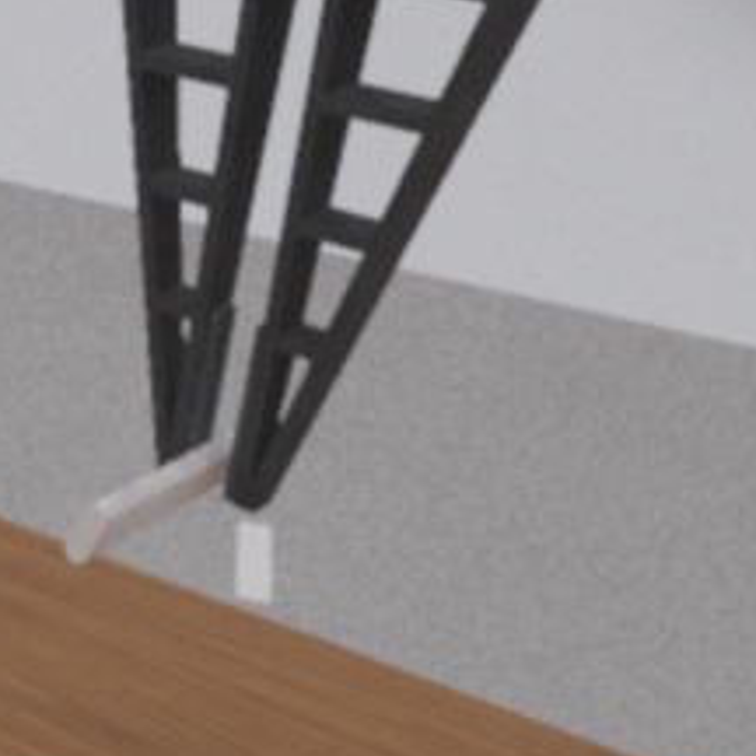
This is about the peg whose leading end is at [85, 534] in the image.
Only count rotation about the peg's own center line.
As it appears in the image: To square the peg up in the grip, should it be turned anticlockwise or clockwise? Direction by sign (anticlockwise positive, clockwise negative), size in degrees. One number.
19
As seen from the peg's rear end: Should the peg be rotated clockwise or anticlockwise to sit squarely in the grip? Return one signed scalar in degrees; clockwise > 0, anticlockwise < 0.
19
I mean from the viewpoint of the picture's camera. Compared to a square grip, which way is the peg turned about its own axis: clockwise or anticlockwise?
Clockwise
